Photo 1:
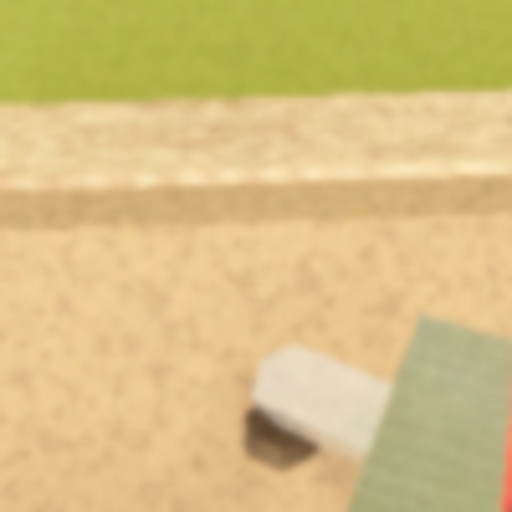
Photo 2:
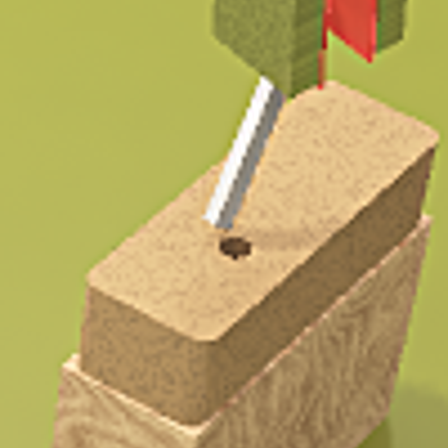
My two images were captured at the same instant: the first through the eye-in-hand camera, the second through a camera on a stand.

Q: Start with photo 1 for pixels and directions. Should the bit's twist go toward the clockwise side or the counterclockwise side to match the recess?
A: counterclockwise
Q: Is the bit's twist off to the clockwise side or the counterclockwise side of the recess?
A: clockwise
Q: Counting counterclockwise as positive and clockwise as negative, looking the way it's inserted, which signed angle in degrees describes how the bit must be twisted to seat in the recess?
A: 18°
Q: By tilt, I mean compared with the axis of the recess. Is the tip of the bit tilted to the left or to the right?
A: The tip is tilted to the left.
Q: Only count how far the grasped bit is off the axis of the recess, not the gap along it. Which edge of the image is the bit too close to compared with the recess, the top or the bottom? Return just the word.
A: top
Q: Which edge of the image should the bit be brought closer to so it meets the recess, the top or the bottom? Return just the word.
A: bottom
